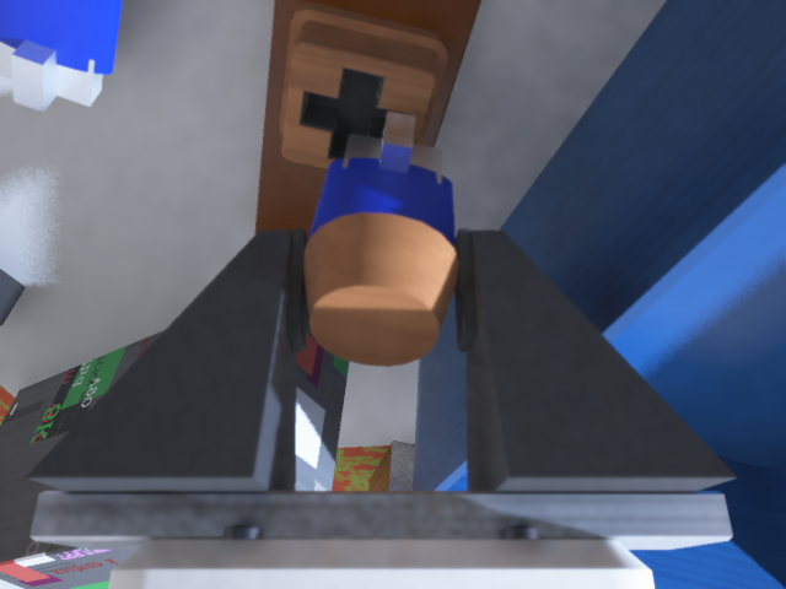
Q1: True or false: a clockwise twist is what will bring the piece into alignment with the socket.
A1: True
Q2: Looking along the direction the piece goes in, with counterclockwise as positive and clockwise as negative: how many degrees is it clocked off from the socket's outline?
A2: 3°
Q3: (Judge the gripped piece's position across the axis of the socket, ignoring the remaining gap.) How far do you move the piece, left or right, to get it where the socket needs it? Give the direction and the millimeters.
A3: 8.5 mm left
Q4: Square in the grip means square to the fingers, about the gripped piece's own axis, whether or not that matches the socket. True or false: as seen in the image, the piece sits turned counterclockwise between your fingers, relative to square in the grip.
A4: False
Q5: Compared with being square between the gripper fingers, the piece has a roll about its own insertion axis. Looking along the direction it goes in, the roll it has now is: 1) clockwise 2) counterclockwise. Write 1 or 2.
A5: 1
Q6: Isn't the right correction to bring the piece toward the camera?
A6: Yes
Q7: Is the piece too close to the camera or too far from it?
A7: Too far
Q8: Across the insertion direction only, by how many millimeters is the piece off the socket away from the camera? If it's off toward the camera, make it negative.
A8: +4.0 mm
